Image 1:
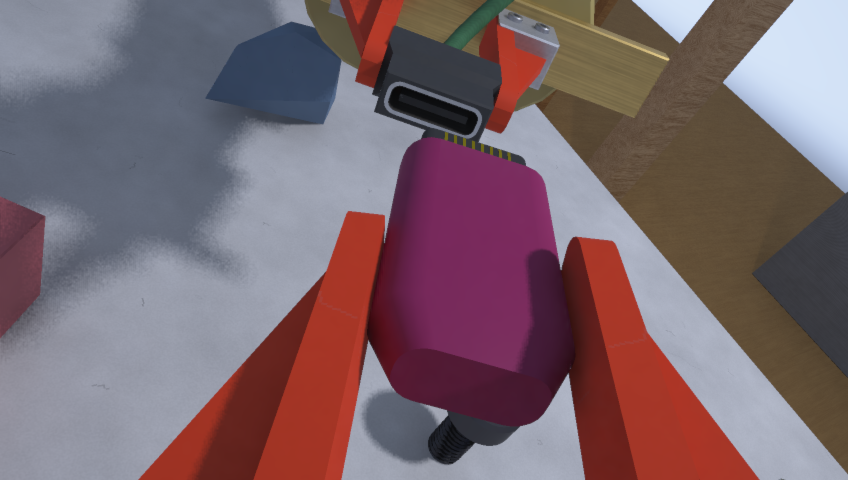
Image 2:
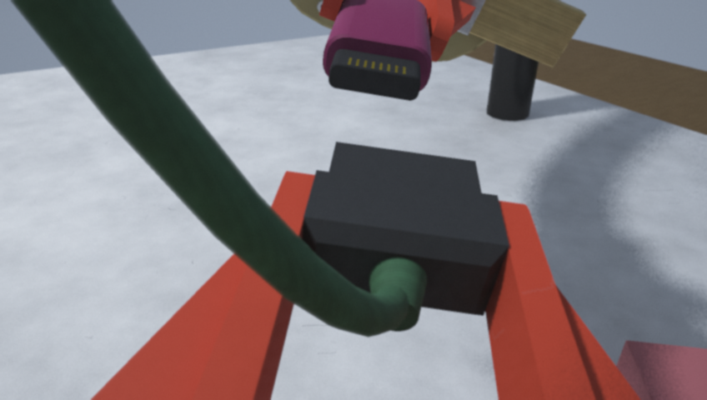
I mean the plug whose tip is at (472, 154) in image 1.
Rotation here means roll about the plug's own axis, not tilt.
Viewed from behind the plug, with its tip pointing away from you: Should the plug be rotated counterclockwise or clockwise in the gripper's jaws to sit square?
counterclockwise
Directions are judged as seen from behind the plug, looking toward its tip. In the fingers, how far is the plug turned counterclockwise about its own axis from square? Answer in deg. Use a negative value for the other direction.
-12.4
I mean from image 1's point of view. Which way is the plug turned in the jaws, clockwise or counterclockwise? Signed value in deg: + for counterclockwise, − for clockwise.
-12.4
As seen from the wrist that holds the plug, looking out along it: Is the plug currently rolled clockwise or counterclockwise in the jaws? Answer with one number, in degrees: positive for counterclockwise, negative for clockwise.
-12.4
